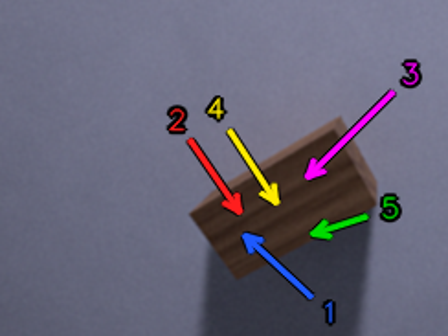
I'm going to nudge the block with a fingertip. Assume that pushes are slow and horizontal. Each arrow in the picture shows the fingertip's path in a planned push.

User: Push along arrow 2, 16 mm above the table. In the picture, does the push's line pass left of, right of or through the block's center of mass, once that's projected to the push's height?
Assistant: Left of it

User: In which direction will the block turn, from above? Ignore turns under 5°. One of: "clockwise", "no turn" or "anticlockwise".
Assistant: anticlockwise
